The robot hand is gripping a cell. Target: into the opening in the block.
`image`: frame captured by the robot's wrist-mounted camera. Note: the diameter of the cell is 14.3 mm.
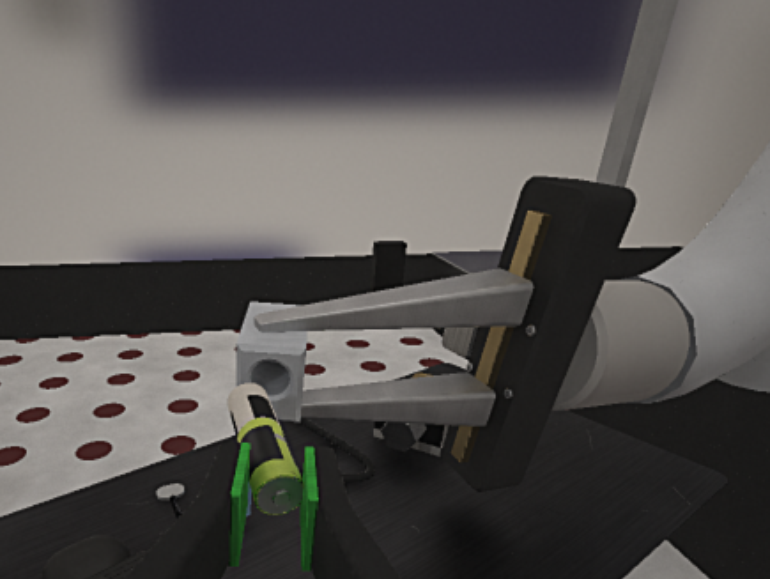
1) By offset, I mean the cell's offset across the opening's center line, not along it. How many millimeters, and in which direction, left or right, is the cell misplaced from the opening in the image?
6.7 mm, left

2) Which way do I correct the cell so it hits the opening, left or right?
right

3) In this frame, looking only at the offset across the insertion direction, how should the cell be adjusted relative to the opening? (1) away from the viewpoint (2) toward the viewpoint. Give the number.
1

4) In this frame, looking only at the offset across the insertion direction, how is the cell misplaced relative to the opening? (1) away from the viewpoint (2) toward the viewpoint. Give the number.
2

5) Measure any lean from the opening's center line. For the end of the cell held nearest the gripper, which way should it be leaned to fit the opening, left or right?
left
